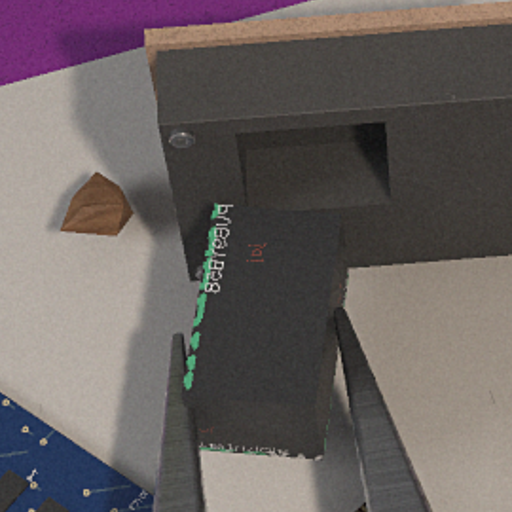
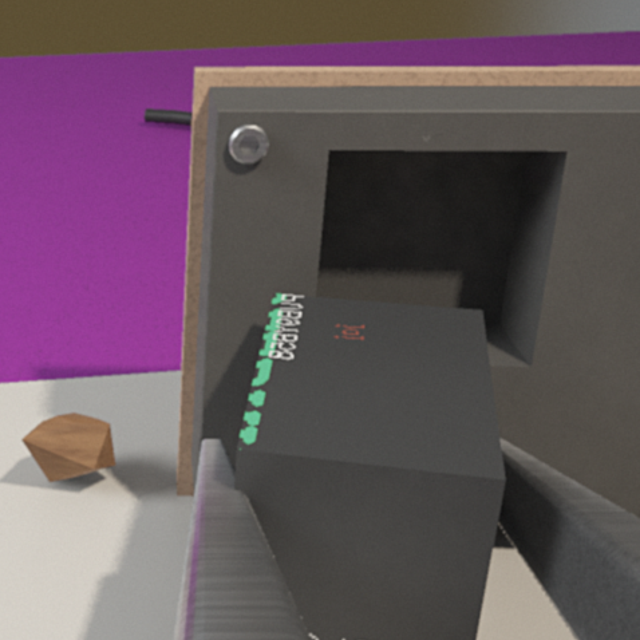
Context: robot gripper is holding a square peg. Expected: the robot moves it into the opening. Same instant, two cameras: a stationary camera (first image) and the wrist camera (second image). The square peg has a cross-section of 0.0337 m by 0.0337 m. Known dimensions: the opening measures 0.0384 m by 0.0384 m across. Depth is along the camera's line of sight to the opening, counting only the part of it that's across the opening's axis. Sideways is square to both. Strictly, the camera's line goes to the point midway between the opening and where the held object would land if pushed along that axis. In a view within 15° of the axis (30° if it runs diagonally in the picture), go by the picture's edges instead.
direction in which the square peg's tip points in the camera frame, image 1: [0.09, -0.86, 0.50]
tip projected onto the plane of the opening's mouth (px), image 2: (358, 374)
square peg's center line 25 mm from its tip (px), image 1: (269, 323)
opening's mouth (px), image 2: (432, 261)
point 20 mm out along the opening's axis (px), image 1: (319, 233)
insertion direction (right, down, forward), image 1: [-0.09, -0.82, 0.56]
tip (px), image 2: (365, 390)

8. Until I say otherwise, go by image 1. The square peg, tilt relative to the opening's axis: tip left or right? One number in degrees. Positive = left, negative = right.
-10.4

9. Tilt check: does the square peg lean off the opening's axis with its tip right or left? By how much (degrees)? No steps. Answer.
right, 10.4°
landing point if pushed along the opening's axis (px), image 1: (281, 216)
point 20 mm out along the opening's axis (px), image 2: (460, 299)
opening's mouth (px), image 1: (315, 169)
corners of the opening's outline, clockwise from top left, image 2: (328, 149), (567, 151), (531, 366), (309, 361)
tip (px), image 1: (282, 239)

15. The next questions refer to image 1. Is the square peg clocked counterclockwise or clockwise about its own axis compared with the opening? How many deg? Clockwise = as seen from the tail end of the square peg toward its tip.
0.0°

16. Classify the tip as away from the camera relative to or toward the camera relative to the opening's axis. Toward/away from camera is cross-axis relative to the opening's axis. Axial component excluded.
away

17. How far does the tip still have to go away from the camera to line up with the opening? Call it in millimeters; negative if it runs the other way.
-21.9
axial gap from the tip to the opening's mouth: 7.2 mm

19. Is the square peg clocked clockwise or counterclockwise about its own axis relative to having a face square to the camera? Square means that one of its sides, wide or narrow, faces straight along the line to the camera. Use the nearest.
counterclockwise

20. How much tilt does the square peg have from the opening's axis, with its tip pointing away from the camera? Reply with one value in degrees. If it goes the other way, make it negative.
-4.2
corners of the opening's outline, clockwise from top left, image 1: (234, 133), (385, 121), (391, 203), (248, 214)

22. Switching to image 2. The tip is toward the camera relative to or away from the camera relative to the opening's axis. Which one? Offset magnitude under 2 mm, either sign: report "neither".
away

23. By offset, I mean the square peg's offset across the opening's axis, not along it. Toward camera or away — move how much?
12.8 mm toward the camera.
